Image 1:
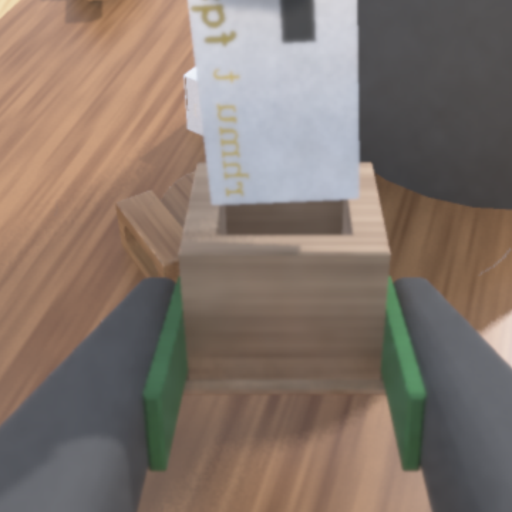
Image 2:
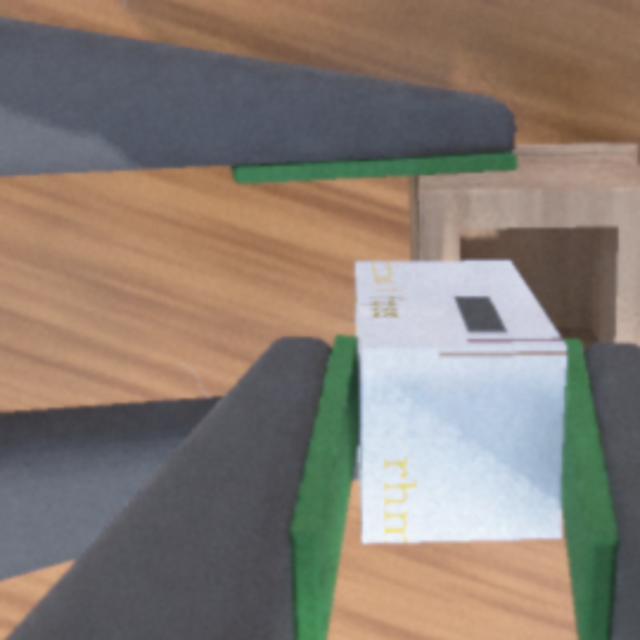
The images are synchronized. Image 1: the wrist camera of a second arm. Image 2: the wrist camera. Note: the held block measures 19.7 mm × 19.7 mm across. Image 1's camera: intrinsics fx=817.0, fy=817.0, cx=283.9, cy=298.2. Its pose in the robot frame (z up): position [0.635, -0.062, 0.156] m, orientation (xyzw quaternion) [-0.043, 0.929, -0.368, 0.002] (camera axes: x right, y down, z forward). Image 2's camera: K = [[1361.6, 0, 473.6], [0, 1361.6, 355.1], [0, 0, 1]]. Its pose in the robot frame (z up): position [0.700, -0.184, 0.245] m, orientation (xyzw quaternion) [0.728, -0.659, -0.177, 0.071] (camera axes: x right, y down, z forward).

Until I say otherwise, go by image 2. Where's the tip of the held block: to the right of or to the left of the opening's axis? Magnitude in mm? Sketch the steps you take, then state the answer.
Leading end at (432,336), opening at (538,304)
Gap along the axis ≈ 12.8 mm
Pushed straight in, it lands at (430,308)
Its miss has a component of 107.3 px to the left
Scale that way ≈ 7.27 px/mm
Offset = 107.3 / 7.27 = 14.8 mm
=> Left, 14.8 mm
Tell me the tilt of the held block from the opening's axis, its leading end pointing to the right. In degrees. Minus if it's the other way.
-3
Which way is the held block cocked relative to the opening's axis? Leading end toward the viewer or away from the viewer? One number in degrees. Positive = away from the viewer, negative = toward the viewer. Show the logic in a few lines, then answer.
If it were straight, the held block would be seen about 17° from end-on
It's seen about 15° from end-on
Its tail end leans 17 - 15 = 2° toward the viewer, so its leading end points away from the viewer
=> +2
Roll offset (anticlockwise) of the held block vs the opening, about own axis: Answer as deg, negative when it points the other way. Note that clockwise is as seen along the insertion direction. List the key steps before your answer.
Across its leading end, its midline runs from (355,337) to (508,336)
Matched to the opening, that would run from (355,339) to (508,334)
So it's rolled about 2° clockwise
=> -2
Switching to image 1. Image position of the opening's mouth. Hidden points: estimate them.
(284,202)
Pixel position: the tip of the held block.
(287,172)
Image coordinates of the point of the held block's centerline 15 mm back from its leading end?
(280,68)
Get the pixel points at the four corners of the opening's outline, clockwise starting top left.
(223,174), (344,174), (353,235), (215,235)
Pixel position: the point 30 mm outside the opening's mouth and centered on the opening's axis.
(284,20)
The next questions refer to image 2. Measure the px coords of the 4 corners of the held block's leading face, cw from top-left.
(354,261), (510,261), (506,409), (355,411)
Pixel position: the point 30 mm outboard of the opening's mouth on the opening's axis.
(563,375)
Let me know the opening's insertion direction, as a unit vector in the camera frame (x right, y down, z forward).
[-0.05, -0.31, 0.95]
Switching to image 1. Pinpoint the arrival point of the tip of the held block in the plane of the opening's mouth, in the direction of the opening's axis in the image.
(286,249)
